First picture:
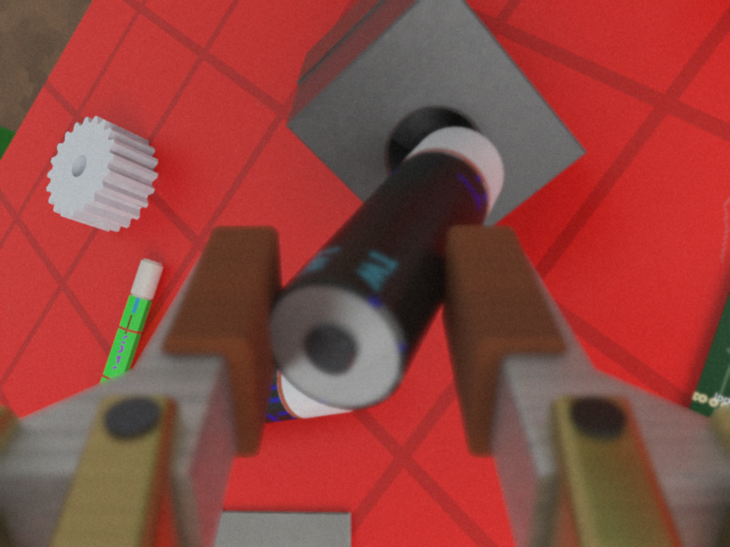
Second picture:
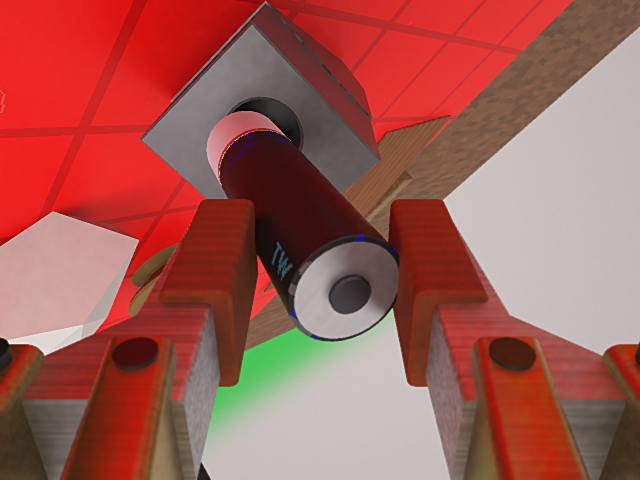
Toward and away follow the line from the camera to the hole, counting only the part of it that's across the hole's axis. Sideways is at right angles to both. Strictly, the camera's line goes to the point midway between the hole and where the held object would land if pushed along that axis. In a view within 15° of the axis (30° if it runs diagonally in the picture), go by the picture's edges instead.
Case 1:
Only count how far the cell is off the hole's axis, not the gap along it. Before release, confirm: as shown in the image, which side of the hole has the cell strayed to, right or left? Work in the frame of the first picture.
Right
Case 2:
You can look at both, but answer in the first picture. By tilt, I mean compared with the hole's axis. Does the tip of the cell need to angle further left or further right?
Further left
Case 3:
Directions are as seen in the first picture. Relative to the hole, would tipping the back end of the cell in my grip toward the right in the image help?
Yes
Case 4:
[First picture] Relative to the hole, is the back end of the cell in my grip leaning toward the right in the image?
No
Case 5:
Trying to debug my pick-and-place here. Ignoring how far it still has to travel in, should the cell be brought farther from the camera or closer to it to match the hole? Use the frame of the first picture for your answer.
Closer
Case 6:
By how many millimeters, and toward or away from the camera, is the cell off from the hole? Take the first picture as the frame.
1.6 mm away from the camera.
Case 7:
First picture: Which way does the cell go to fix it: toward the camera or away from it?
Toward the camera, 1.6 mm.
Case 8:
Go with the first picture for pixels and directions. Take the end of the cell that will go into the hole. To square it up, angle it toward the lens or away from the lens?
Toward the lens
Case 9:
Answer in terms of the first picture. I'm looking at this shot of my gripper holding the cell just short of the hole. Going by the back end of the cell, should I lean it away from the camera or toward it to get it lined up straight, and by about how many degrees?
Away from the camera, 8°
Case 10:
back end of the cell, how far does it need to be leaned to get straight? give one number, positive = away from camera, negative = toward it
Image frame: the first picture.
+8°
